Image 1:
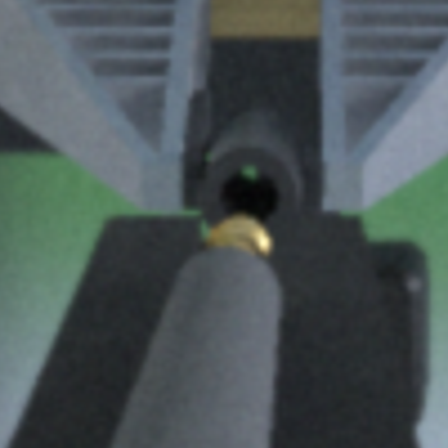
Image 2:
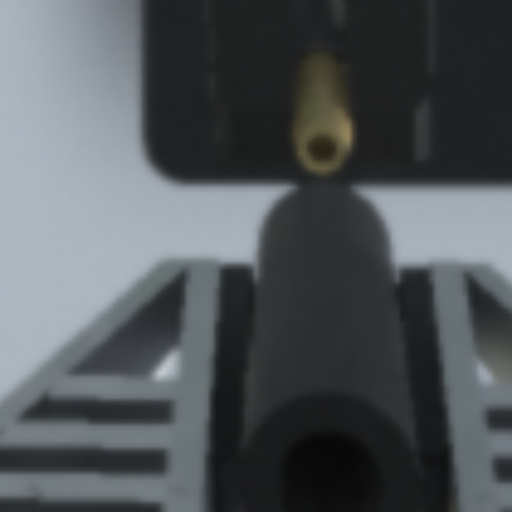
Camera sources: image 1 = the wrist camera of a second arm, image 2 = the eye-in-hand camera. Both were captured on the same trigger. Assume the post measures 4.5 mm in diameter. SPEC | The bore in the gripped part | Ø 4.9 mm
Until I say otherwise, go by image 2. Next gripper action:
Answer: It's lined up and straight, so push it straight on.
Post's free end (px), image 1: (239, 242)
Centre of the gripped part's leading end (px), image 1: (249, 198)
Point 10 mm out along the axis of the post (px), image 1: (243, 224)
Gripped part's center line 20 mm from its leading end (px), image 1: (255, 173)
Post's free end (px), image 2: (322, 148)
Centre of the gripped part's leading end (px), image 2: (324, 248)
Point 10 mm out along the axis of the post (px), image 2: (322, 182)
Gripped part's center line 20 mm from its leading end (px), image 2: (326, 352)
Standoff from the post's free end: 26 mm
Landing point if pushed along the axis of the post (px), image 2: (322, 148)
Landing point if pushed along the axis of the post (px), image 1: (239, 242)
